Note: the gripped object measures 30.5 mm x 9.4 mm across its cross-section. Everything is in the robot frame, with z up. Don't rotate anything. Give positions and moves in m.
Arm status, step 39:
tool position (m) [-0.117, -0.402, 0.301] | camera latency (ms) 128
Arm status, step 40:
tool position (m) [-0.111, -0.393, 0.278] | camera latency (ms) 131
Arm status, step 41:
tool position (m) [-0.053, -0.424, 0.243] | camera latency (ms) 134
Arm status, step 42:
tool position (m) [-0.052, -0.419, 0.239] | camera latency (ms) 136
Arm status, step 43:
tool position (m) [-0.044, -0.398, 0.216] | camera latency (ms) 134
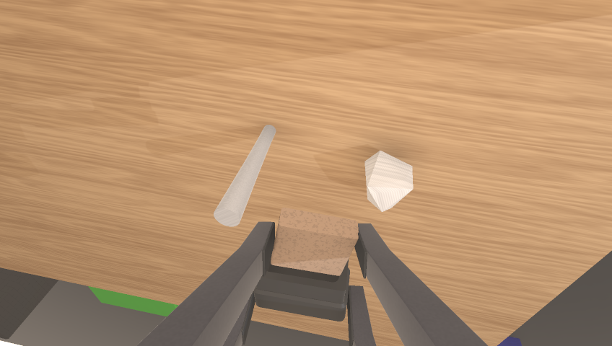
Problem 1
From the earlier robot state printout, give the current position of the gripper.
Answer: [-0.044, -0.398, 0.216]

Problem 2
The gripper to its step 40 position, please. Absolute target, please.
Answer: [-0.111, -0.393, 0.278]

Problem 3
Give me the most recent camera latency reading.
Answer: 134 ms

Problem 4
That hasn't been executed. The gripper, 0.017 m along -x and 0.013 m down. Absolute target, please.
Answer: [-0.061, -0.398, 0.203]
